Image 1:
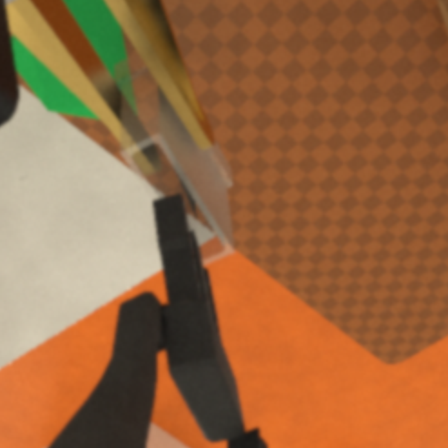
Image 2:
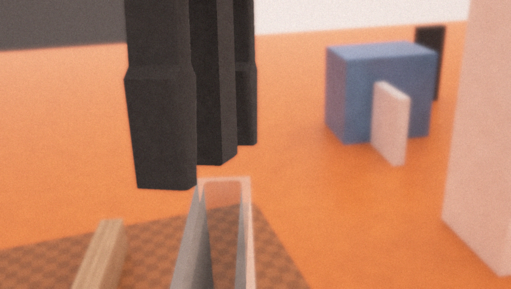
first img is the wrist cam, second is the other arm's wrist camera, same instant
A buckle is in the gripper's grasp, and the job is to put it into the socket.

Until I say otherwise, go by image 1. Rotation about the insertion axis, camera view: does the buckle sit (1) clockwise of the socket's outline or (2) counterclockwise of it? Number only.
1

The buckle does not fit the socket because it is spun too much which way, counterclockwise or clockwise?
clockwise

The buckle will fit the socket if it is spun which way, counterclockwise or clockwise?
counterclockwise

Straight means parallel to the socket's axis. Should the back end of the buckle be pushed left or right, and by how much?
Left, 5°

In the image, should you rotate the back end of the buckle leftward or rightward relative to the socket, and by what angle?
Leftward, 5°

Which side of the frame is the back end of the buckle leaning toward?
Right

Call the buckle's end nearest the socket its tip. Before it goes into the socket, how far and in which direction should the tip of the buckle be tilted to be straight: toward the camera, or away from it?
13° away from the camera

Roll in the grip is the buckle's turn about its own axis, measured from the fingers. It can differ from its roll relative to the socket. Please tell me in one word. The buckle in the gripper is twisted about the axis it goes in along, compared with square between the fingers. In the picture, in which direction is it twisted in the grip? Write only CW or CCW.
CW

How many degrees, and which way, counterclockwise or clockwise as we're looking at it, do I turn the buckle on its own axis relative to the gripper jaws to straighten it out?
17 degrees counterclockwise
